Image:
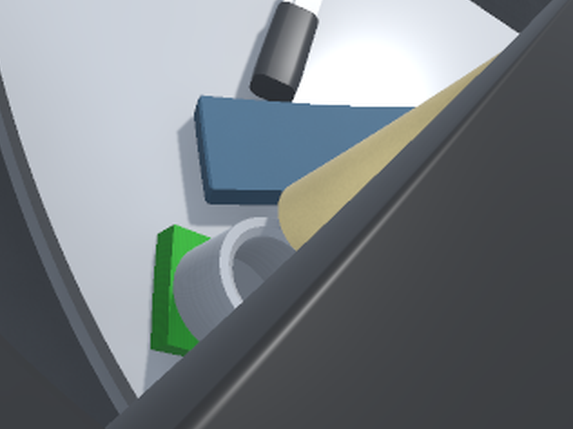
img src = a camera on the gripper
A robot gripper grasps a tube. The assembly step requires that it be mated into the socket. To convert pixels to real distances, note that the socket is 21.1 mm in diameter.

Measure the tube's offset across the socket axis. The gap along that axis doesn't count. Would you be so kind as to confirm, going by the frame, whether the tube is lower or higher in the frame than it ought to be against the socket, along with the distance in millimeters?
Higher, 7 mm
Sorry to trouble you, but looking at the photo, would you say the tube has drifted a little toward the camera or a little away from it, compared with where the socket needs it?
away
